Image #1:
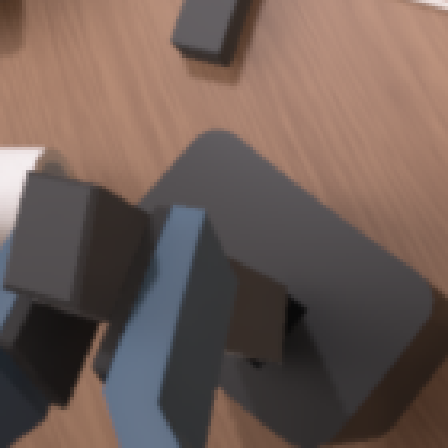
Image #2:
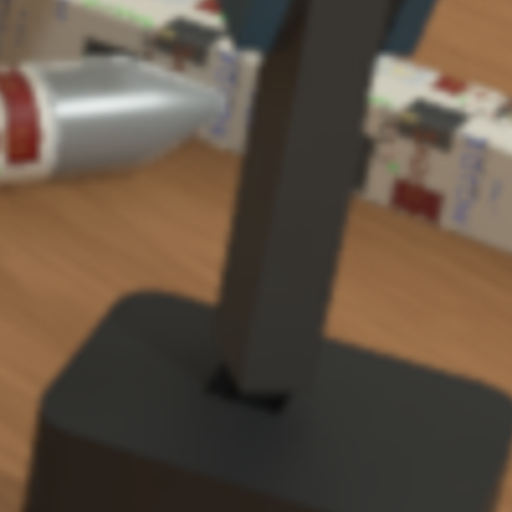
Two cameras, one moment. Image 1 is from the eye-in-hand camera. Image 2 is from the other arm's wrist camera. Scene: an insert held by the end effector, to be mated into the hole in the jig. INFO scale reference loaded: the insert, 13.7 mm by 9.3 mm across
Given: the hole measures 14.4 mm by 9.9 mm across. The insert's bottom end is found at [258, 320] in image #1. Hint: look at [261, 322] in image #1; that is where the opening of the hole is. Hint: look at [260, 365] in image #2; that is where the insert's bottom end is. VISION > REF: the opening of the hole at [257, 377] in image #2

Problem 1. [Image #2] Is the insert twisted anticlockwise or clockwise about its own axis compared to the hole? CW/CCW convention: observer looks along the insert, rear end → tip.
anticlockwise
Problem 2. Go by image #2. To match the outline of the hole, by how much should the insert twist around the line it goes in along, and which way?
Clockwise, 32.6°.
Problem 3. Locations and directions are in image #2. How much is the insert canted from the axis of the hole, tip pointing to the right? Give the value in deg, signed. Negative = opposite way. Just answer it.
0.0
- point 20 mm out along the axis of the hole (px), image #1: [220, 308]
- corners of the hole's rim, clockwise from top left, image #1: [264, 274], [309, 309], [258, 370], [215, 333]
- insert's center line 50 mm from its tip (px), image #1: [130, 273]
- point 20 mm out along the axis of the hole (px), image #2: [285, 232]
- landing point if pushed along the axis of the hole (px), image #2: [257, 377]
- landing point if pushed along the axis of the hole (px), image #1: [261, 321]
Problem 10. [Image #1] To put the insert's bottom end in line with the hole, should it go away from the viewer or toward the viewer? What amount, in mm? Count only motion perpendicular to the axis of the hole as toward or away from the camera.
0.0 mm
